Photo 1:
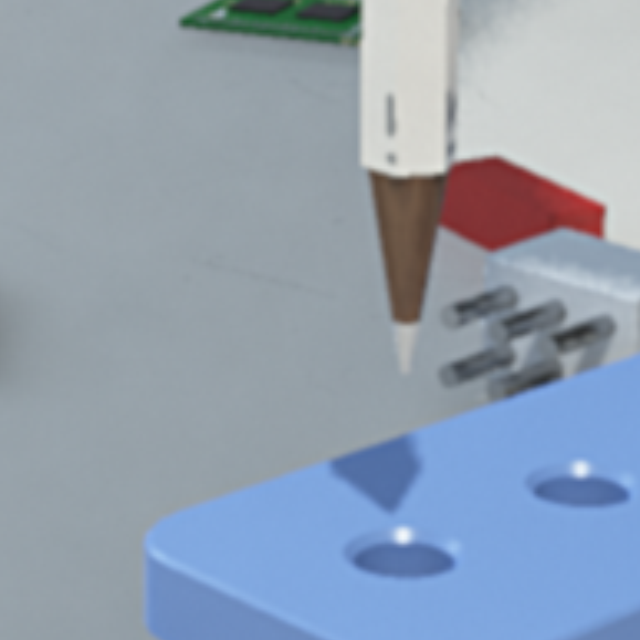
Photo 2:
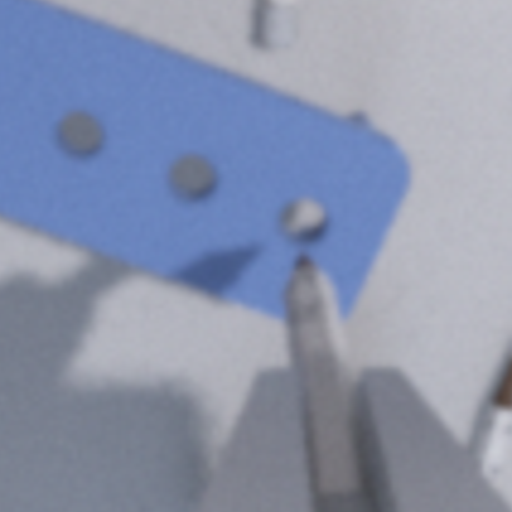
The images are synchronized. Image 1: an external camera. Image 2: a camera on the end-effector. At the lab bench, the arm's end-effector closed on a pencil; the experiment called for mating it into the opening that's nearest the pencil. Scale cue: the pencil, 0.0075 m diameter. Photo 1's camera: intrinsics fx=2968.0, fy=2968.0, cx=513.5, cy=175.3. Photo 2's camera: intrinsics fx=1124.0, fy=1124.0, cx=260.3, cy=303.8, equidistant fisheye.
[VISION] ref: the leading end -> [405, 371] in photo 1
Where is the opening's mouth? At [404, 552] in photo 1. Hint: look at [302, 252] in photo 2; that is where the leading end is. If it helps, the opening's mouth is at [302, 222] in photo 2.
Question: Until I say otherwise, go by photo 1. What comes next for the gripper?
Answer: Shift the pencil 1.0 mm closer to the camera. Then guide it straight in.
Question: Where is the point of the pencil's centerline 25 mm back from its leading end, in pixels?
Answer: [410, 58]
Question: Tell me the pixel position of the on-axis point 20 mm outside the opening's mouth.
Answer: [410, 312]
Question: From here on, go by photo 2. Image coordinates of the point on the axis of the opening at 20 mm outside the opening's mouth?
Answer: [308, 258]
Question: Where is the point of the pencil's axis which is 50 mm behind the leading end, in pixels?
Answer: [322, 385]
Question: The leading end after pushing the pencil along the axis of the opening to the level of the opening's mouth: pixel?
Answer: [298, 226]
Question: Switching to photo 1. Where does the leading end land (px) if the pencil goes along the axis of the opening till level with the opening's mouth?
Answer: [400, 547]
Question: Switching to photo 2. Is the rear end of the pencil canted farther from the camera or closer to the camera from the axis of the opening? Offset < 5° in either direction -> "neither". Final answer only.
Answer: neither
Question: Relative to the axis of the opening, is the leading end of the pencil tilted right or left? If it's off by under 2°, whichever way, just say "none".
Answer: none
